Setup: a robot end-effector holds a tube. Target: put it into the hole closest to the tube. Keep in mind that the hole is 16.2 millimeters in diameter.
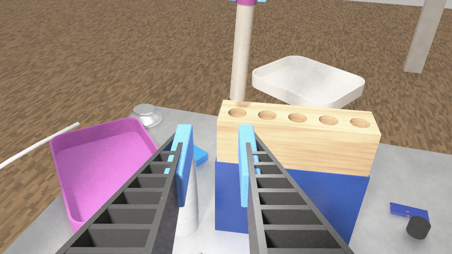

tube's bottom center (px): (237, 98)
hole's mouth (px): (237, 112)
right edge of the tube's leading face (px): (243, 99)
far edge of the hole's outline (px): (237, 107)
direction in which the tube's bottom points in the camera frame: [-0.07, 0.86, 0.51]
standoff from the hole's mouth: 14 mm
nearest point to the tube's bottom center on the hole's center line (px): (238, 98)
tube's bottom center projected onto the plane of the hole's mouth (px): (236, 112)
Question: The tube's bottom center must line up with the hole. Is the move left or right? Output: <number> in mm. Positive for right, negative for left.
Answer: 1
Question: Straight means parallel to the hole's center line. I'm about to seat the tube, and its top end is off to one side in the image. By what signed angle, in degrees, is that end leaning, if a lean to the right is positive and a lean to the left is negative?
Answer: 3°
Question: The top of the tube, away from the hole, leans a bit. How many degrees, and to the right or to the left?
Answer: 3° to the right
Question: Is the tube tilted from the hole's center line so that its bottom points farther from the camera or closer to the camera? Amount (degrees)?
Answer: closer, 3°
